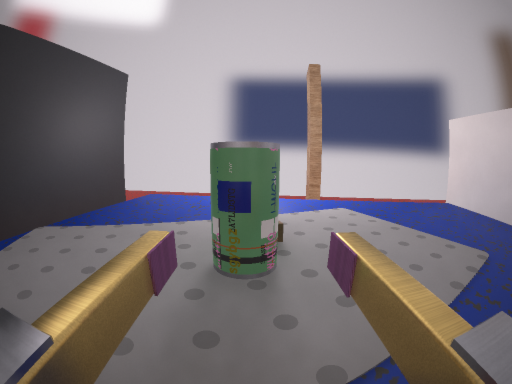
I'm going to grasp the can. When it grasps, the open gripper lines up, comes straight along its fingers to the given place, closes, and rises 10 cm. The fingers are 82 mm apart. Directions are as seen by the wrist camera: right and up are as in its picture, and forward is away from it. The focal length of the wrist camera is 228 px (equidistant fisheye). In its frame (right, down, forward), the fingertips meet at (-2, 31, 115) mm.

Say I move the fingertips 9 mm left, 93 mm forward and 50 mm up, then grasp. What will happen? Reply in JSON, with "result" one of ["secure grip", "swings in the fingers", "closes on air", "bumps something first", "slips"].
{"result": "secure grip"}

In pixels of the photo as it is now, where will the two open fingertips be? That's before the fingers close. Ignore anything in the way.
(200, 171) and (289, 171)

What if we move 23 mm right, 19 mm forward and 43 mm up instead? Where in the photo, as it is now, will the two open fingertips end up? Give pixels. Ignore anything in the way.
(221, 171) and (354, 173)

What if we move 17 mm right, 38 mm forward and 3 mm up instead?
(217, 232) and (334, 232)

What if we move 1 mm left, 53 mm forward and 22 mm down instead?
(198, 260) and (304, 260)

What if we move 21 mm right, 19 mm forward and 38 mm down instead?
(222, 299) and (346, 294)
